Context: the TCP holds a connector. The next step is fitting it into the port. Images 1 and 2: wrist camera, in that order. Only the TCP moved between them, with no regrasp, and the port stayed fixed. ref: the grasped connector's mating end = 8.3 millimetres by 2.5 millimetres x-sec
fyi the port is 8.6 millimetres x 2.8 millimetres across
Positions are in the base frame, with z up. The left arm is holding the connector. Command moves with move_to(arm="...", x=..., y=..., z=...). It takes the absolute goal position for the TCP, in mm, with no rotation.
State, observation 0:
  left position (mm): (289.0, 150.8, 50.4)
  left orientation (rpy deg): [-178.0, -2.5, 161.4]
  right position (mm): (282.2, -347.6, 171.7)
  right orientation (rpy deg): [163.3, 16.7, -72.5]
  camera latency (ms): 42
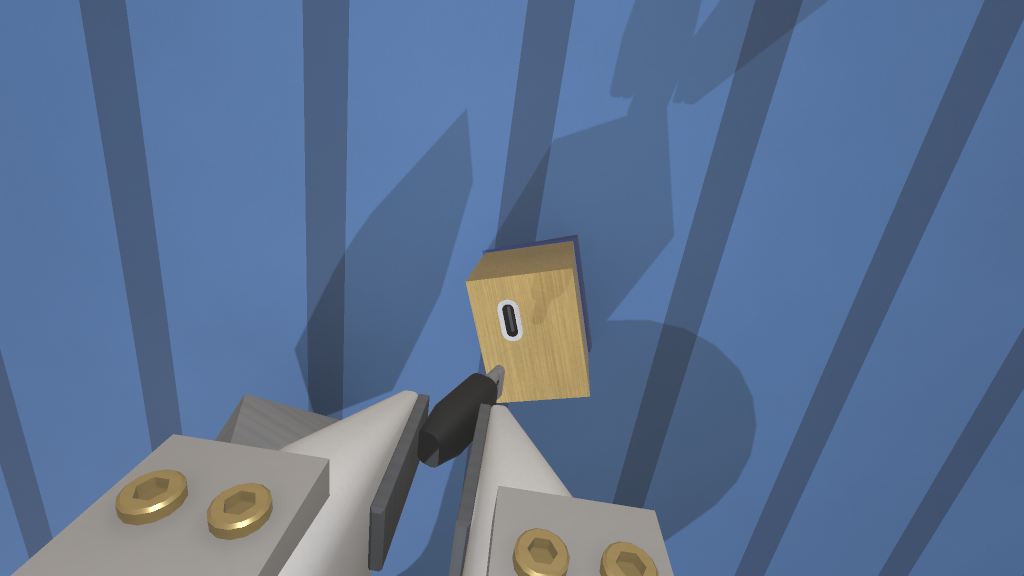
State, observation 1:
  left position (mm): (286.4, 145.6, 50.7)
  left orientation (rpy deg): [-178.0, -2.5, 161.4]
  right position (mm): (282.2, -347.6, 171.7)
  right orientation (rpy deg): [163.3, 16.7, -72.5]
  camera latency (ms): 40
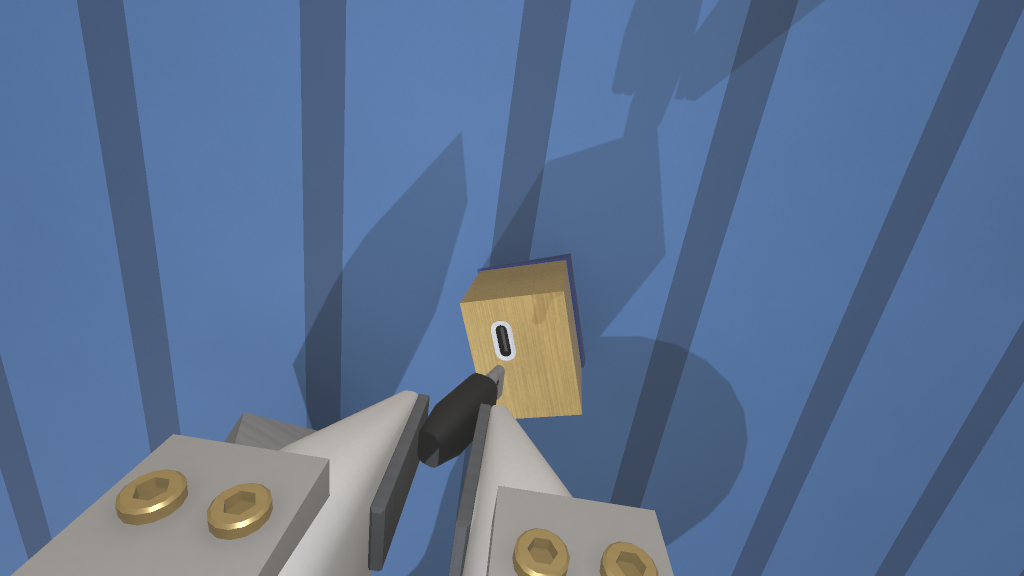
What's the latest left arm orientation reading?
[-178.0, -2.5, 161.4]
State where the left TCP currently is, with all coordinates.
(286.4, 145.6, 50.7)
